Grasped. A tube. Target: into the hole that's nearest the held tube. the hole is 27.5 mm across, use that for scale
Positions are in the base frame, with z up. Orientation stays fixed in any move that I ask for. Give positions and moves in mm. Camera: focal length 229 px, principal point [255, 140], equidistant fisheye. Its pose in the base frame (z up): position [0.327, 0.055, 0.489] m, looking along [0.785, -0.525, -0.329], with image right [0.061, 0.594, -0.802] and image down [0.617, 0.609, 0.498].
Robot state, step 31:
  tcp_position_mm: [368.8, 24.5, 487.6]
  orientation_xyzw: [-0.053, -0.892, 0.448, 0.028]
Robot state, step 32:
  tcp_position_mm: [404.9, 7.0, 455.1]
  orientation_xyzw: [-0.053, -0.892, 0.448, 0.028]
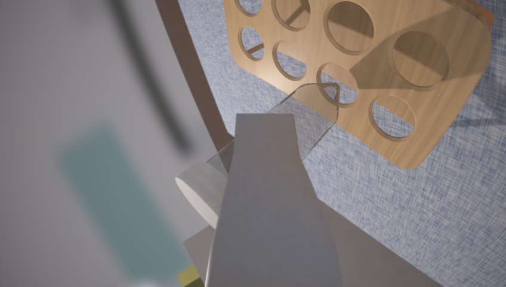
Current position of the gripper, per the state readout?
[404.9, 7.0, 455.1]
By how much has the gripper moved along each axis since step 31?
[36.1, -17.5, -32.5]
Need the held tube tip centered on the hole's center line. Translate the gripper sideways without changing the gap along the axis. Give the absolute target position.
[404.9, 6.8, 455.1]
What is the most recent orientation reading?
[-0.053, -0.892, 0.448, 0.028]
